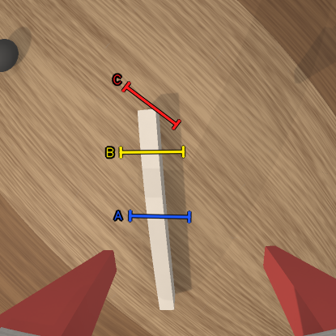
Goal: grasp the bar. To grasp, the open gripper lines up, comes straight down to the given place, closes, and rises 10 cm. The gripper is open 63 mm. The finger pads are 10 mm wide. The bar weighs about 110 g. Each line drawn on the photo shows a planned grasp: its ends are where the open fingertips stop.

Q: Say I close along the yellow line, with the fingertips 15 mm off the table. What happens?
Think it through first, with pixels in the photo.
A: Open fingertips: (120, 152) and (183, 151)
Way in: clear.
The fingers overlap it by 17 mm from their tips.
Width at the pads: 17 mm
Once gripped, the pads press on it head-on.
Weight: about 110 g
Center of mass: (157, 217), 69 mm horizontally from the middle of where it's gripped
The pads can hold that.
Answer: It's held firmly, and lifts cleanly.
